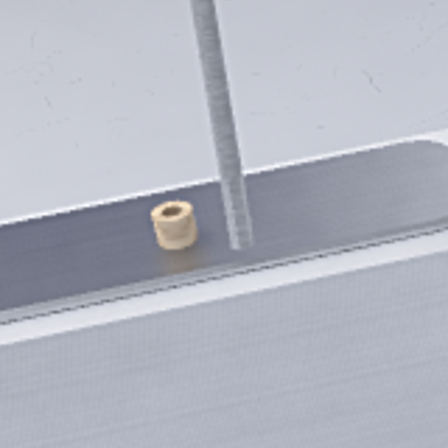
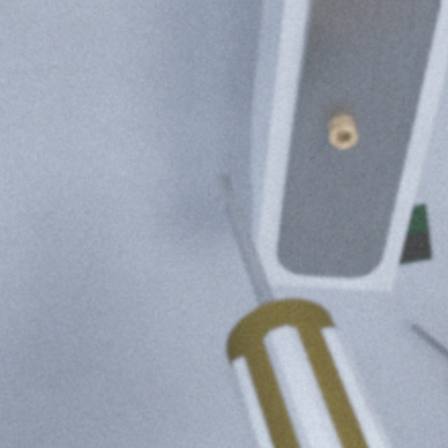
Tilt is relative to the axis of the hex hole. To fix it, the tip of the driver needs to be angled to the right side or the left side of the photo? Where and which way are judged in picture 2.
It needs to be angled to the right side.

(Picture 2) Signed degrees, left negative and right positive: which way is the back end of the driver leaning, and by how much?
+12.7°

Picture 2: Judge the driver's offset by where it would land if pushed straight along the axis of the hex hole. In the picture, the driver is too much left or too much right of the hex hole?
Too much left

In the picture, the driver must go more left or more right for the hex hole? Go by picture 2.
More right

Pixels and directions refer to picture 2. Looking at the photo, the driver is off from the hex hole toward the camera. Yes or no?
No

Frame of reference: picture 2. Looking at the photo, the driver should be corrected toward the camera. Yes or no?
Yes

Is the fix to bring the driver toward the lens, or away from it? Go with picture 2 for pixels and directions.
Toward the lens, 4.8 mm.

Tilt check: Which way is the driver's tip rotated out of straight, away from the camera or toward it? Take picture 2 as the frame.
The tip is rotated 4.9° toward the camera.

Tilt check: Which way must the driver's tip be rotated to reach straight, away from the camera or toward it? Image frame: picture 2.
The tip must be rotated 4.9° away from the camera.
